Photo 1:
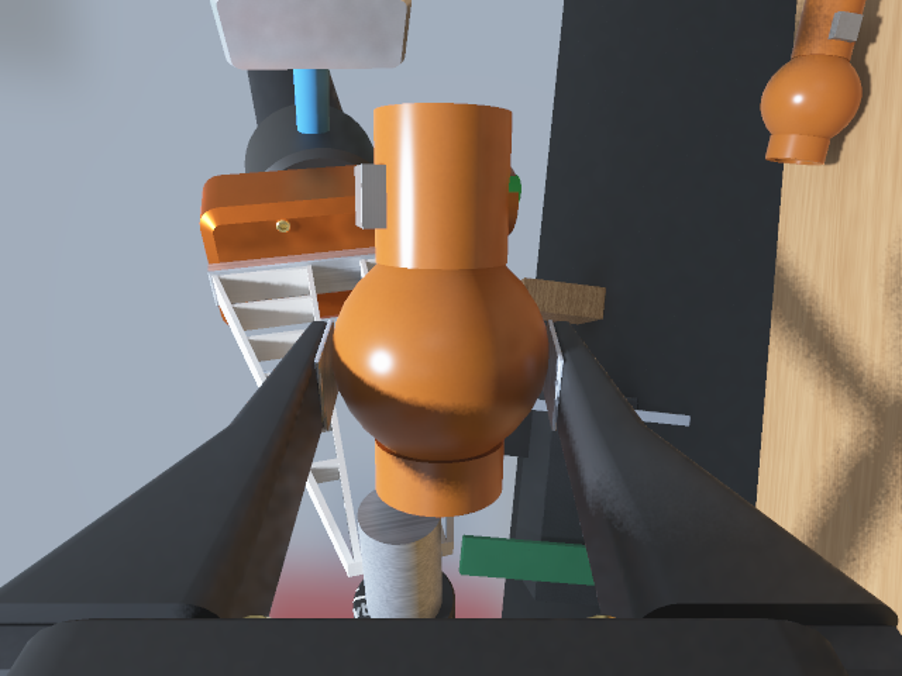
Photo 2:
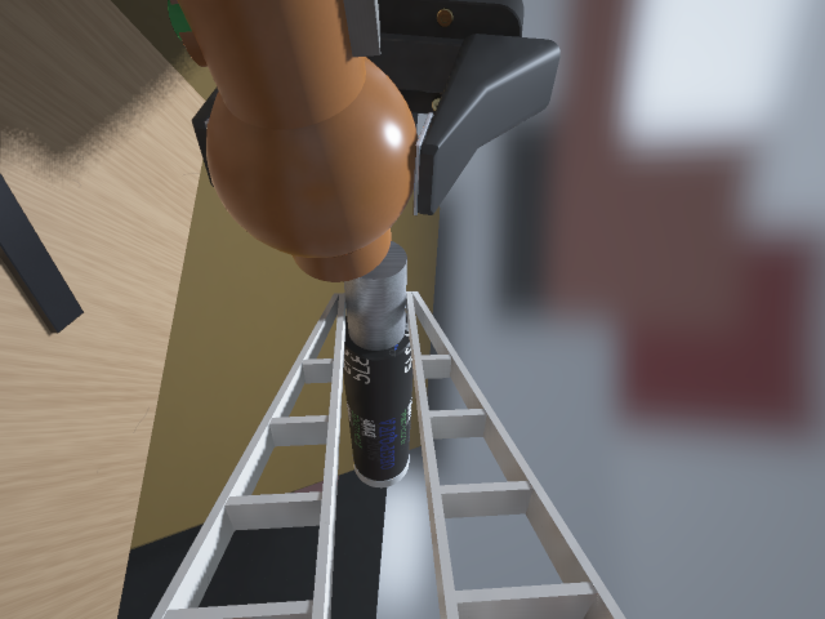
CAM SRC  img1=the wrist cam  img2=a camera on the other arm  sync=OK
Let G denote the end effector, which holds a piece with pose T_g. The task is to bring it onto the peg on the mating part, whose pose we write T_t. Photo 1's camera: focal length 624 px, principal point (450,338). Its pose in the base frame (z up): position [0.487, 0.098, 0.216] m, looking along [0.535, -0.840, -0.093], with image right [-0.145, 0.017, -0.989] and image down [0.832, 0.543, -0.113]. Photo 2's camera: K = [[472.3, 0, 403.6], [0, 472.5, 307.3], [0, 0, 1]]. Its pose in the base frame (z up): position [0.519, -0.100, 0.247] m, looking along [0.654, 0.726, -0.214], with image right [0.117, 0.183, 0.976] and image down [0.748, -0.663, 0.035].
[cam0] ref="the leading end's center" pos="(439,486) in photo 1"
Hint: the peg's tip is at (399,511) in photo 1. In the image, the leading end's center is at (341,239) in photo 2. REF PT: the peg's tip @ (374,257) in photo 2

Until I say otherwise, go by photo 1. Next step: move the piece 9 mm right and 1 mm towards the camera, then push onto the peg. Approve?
No. That move goes the wrong way. Swing the piece's back end 2° left and 17° towards the camera, pivoting on its leading end. Move the piece 9 mm left and 1 mm towards the camera. Then guide it straight on.
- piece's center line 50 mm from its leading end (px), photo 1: (441,254)
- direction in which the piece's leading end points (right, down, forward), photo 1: [-0.01, 0.97, 0.23]
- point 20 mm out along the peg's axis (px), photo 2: (372,195)
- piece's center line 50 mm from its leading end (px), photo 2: (291,71)
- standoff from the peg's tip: 6 mm
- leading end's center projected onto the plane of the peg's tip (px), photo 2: (342,257)
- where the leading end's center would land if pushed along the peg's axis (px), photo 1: (439,506)
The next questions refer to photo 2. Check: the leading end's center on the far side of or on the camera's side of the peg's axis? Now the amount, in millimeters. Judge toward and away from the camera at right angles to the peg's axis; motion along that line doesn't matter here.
far side, 1 mm
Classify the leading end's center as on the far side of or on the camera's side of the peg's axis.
far side
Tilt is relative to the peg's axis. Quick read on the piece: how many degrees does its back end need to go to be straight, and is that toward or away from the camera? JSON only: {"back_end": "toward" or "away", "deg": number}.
{"back_end": "away", "deg": 16}
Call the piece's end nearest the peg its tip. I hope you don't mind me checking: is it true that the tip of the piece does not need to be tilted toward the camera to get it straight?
No
